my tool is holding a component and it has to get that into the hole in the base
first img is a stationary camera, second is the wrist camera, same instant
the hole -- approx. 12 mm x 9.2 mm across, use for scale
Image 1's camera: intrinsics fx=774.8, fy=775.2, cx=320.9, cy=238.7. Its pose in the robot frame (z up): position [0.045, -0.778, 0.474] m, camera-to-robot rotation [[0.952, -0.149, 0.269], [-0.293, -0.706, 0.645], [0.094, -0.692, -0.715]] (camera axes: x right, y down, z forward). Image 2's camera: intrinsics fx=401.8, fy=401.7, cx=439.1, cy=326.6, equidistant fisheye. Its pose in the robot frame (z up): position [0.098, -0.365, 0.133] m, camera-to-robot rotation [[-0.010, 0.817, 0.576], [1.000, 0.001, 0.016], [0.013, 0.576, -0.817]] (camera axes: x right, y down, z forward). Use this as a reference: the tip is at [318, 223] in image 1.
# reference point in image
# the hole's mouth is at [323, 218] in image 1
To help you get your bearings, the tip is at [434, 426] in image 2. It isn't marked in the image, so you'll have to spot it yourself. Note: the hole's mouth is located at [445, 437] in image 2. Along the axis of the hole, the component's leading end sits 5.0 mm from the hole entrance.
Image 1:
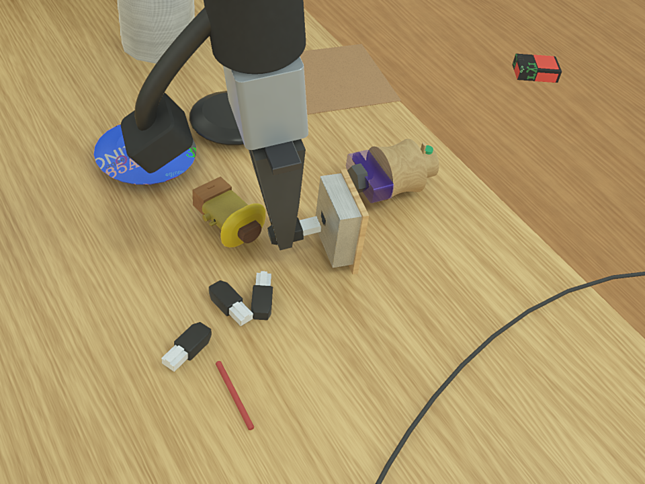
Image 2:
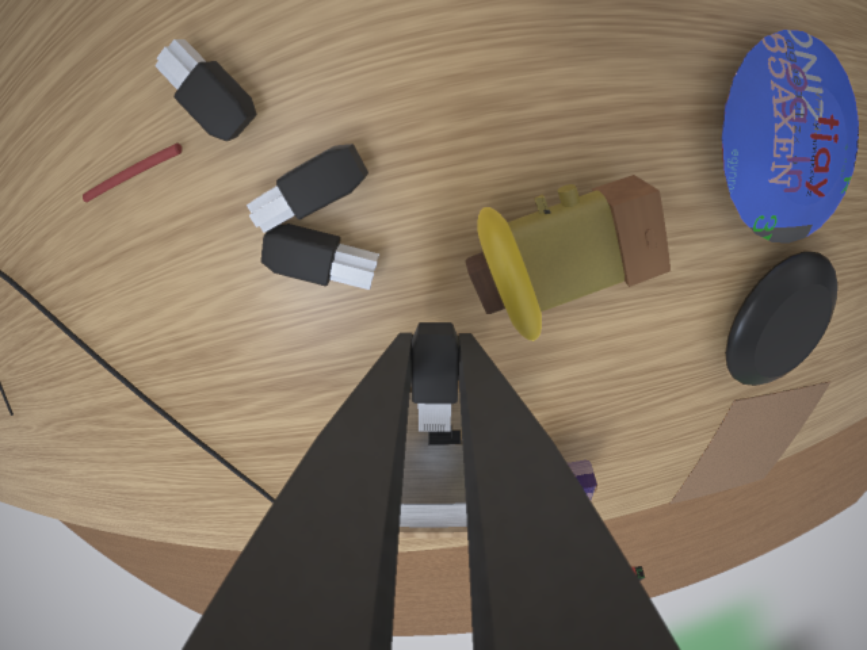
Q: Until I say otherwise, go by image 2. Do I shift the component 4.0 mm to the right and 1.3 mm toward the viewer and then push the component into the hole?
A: No. Swing the component's rear end 8° toward the viewer, pivoting on its tip. Then make that move, and slide it straight in.
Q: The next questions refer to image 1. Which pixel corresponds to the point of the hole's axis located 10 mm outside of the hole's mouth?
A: [311, 220]
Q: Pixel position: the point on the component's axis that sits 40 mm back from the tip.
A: [271, 235]
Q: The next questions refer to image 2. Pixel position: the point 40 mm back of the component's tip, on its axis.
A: [435, 331]
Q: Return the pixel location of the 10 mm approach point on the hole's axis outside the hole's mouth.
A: [445, 419]
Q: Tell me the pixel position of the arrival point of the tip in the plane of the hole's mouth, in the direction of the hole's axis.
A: [434, 434]
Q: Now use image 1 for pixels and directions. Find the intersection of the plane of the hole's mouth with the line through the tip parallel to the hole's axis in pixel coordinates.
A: [324, 222]
